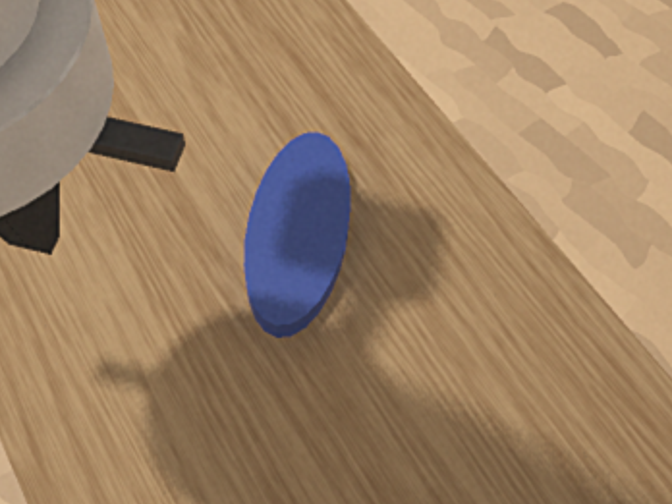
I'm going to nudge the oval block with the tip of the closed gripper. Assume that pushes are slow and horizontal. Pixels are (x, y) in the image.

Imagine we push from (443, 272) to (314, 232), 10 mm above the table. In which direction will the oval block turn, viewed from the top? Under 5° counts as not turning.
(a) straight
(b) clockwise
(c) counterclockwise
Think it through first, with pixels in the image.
In the image, it goes mostly left.
The center of mass is at (298, 229).
The push's line passes through the center of mass.
Pushing left, through the center of mass, slides it with almost no turn.
Answer: a
